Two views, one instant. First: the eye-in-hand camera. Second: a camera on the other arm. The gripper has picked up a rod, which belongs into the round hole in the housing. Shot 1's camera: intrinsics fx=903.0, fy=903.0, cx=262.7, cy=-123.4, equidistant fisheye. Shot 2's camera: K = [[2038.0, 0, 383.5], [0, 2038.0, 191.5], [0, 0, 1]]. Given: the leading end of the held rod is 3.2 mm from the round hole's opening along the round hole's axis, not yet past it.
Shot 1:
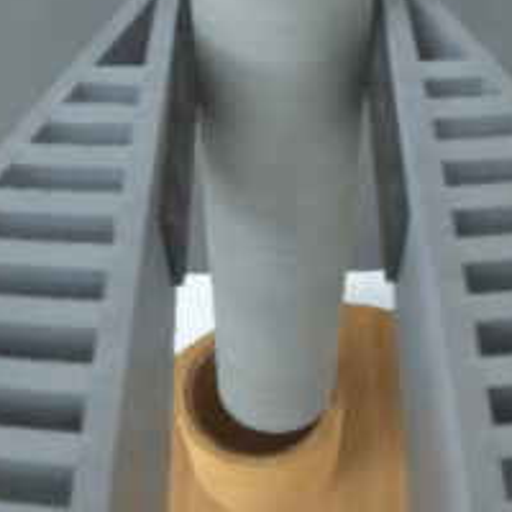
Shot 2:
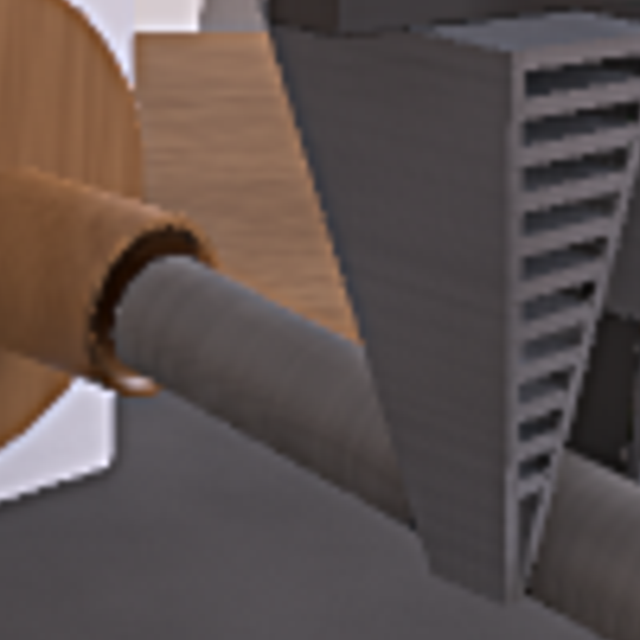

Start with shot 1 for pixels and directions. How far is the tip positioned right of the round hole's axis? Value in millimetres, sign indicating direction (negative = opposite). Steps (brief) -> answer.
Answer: Tip at [276, 385], round hole at [259, 390]
Gap along the axis ≈ 3.2 mm
Pushed straight in, it lands at [276, 392]
Its miss has a component of 17.0 px right
Scale that way ≈ 6.16 px/mm
Offset = 17.0 / 6.16 = 2.8 mm
Final answer: 2.8
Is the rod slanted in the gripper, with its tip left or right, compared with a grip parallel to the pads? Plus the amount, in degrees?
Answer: left, 1°
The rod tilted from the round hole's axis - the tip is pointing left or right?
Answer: left
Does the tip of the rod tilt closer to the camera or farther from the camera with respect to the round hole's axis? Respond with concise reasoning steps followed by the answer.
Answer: Tip at [276, 385]
50 mm back along its center line: [279, 185]
If it were straight, that would be at [270, 222]
The difference has a component of 38.5 px farther from the camera
At about 6.86 px/mm, that's 38.5 / 6.86 = 5.6 mm
Its back end leans asin(5.6 / 50) = 6° that way, so its tip points closer to the camera
Final answer: closer
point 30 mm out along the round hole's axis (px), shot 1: [253, 309]
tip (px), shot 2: [157, 312]
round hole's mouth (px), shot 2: [155, 307]
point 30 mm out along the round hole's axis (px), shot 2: [306, 360]
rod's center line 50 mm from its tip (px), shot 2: [412, 449]
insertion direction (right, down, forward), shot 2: [-0.77, -0.21, 0.61]
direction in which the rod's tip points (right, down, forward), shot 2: [-0.74, -0.33, 0.59]
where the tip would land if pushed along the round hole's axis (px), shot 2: [142, 306]
